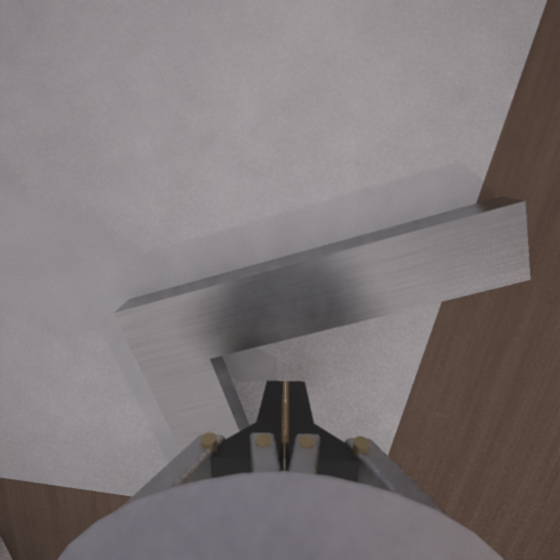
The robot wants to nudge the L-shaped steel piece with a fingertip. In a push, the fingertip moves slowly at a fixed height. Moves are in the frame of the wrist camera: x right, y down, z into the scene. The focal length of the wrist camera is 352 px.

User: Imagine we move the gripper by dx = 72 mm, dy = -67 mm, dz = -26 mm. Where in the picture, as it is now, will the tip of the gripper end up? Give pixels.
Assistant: (532, 194)

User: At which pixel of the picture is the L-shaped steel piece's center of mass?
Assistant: (271, 370)

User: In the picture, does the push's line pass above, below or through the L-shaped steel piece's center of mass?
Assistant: Below it

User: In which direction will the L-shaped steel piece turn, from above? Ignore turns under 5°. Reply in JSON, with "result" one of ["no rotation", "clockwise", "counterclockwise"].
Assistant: {"result": "counterclockwise"}
